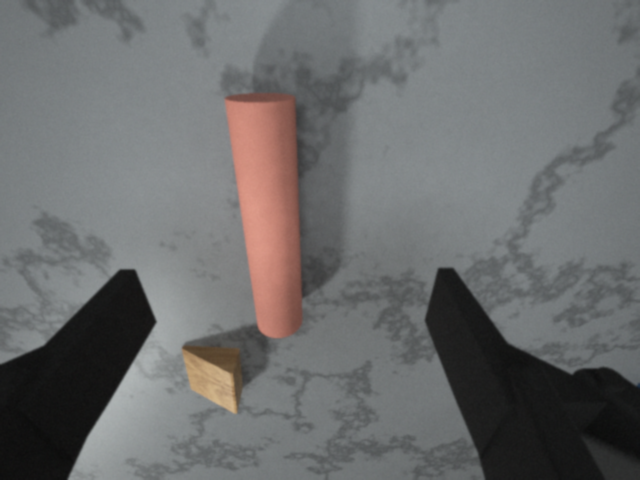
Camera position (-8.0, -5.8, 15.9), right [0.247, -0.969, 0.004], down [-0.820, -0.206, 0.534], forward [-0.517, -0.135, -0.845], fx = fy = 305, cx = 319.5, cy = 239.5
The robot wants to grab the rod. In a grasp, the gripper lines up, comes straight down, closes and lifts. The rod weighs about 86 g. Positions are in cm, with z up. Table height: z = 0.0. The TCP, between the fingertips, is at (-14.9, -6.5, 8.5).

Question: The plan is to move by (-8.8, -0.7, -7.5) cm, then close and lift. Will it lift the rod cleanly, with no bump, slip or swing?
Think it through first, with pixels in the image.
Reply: Open fingertips: (215, 316) and (350, 315)
Their height above the table: 0.9 cm
Way in: clear.
The fingers overlap it by 2.1 cm from their tips.
Width at the pads: 2.9 cm
Once gripped, the pads press on it head-on.
Weight: about 86 g
Center of mass: (272, 232), 6.6 cm horizontally from the middle of where it's gripped
The pads can hold that.
Answer: Yes.

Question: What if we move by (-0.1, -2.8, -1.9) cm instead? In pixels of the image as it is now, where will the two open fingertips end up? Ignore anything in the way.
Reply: (244, 279) and (480, 278)

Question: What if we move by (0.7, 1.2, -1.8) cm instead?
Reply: (136, 244) and (393, 243)
